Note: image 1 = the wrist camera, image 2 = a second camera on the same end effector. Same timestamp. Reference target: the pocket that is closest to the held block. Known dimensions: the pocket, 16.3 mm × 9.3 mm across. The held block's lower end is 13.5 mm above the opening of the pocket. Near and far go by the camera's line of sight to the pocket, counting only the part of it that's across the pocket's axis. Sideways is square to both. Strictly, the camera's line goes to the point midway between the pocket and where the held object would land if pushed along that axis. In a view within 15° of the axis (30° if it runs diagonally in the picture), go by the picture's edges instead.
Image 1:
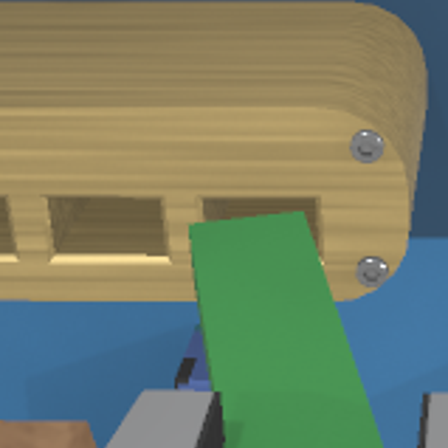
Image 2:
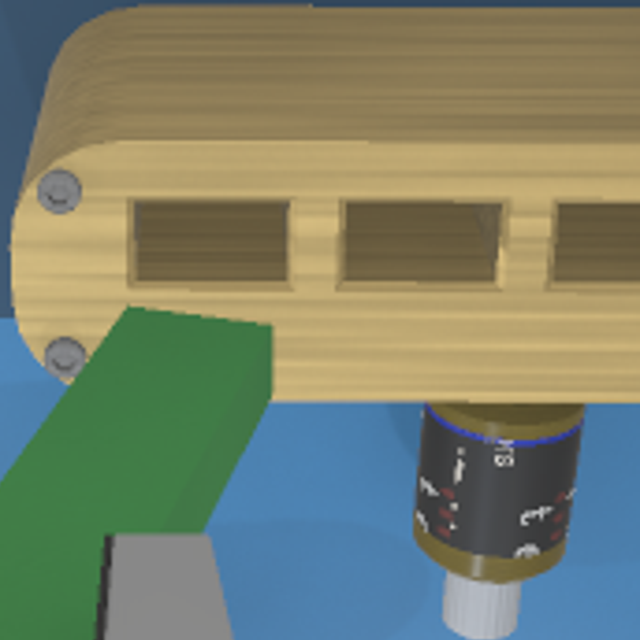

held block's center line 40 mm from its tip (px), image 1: (287, 404)
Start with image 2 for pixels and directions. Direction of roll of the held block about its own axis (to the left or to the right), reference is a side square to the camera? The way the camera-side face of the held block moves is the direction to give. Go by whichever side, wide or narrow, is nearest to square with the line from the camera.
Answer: left
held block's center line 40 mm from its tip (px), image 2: (66, 568)
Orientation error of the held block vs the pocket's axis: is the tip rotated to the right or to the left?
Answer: right
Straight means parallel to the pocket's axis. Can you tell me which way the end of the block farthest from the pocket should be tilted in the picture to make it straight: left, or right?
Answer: Right
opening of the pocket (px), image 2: (211, 244)
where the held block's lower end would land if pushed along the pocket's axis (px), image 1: (263, 197)
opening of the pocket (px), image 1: (260, 230)
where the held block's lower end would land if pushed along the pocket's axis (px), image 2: (203, 288)
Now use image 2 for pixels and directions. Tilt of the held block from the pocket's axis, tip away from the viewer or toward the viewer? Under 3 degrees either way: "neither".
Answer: neither
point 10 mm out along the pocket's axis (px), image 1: (248, 263)
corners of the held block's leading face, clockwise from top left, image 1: (195, 226), (296, 214), (298, 256), (199, 268)
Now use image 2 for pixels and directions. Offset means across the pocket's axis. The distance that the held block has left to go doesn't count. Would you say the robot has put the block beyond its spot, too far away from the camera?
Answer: Yes
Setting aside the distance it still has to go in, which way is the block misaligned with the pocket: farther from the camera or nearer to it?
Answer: Farther
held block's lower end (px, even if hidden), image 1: (247, 241)
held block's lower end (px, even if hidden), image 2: (202, 346)
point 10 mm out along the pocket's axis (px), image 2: (211, 285)
